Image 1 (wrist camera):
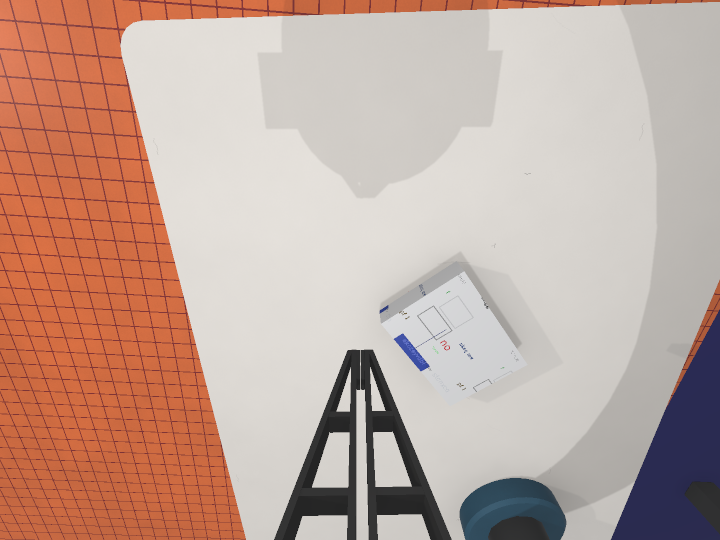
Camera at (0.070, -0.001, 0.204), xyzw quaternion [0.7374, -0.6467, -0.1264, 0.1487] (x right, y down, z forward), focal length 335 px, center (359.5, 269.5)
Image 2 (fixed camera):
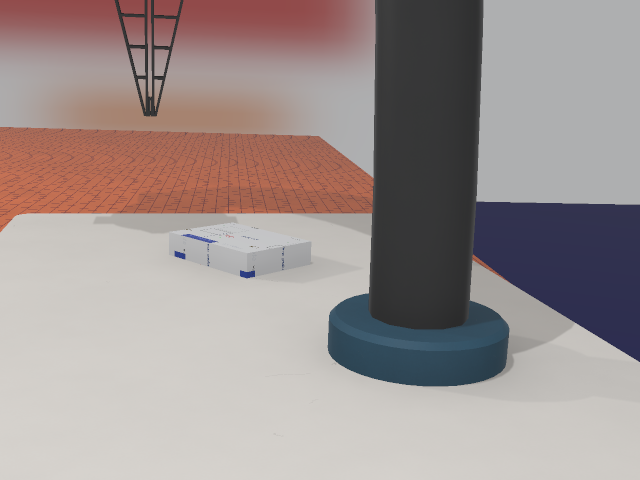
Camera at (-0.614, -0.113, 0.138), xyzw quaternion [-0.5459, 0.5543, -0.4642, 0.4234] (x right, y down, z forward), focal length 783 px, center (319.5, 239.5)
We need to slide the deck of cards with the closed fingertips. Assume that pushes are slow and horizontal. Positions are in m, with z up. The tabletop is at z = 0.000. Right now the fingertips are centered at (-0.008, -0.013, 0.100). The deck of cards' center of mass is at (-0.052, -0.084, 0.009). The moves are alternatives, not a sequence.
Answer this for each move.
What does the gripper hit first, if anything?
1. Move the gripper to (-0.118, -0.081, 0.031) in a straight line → Nothing
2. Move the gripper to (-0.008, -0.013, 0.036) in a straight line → Nothing
